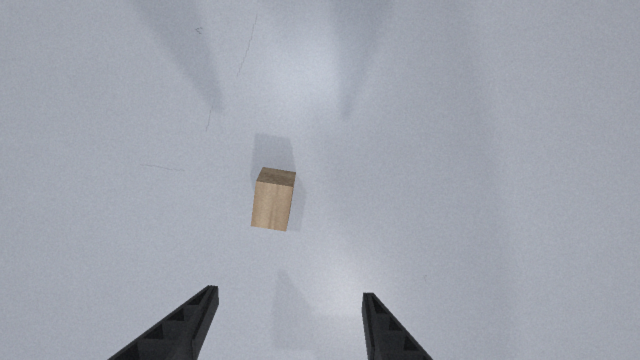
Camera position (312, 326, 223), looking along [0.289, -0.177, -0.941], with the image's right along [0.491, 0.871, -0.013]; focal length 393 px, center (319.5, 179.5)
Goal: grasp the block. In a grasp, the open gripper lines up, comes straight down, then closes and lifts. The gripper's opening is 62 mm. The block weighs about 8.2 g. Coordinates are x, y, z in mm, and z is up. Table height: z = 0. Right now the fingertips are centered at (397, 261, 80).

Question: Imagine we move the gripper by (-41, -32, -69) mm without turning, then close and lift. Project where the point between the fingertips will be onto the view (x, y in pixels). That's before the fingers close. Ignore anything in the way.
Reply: (217, 194)

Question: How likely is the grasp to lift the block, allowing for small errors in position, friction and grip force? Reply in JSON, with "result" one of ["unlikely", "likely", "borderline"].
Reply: {"result": "unlikely"}

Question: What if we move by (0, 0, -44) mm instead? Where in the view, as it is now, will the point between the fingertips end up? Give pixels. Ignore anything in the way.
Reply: (297, 247)

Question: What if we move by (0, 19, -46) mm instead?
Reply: (328, 230)

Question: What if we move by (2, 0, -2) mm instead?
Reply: (293, 298)

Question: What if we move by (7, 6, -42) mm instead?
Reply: (312, 255)
